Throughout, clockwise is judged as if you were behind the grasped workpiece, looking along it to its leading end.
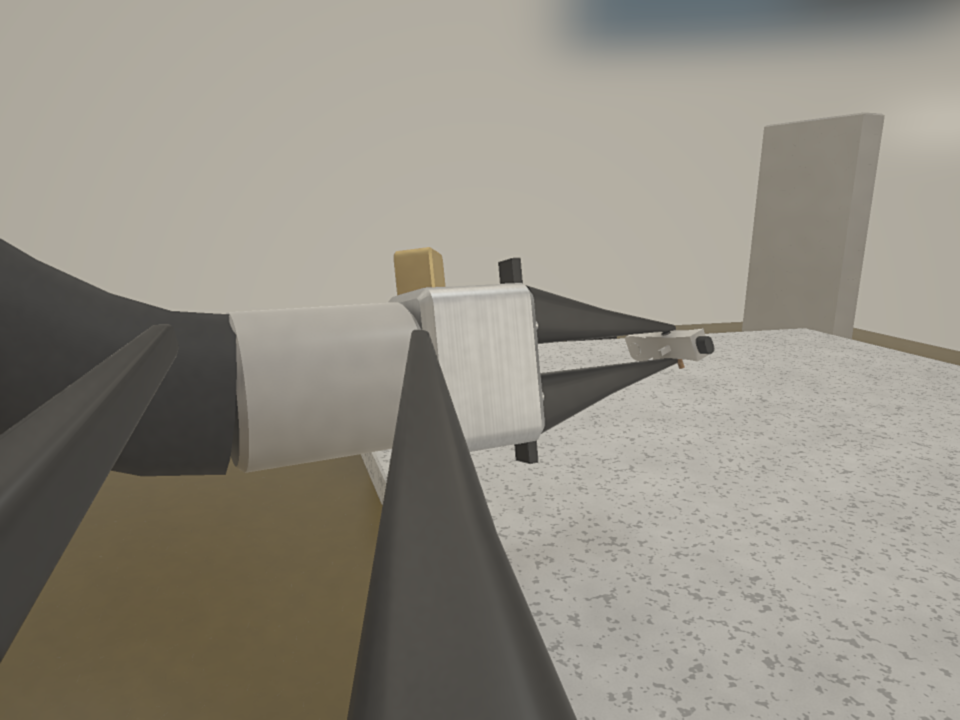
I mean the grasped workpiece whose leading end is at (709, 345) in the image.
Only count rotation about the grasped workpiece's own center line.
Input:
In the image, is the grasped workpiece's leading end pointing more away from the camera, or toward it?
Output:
toward

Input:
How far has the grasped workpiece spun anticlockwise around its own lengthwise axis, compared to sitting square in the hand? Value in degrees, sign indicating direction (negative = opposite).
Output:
-19
